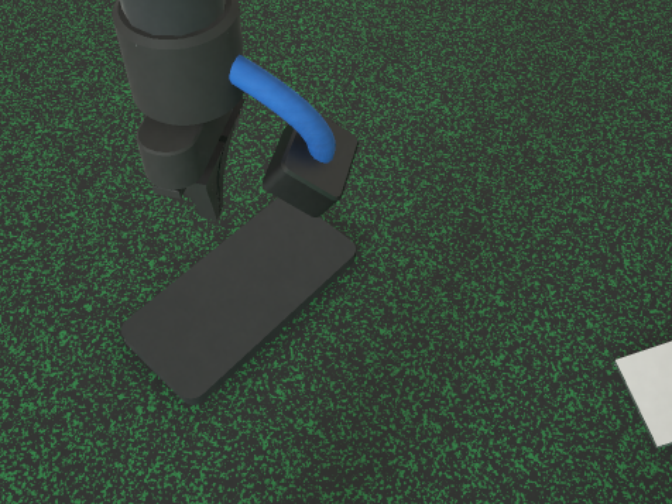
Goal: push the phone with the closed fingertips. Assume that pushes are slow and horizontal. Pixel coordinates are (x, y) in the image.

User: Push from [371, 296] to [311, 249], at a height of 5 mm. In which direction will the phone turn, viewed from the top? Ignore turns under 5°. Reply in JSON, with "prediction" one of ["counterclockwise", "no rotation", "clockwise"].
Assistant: {"prediction": "counterclockwise"}

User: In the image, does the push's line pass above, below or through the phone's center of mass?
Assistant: Above it

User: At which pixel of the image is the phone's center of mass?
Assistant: [243, 290]
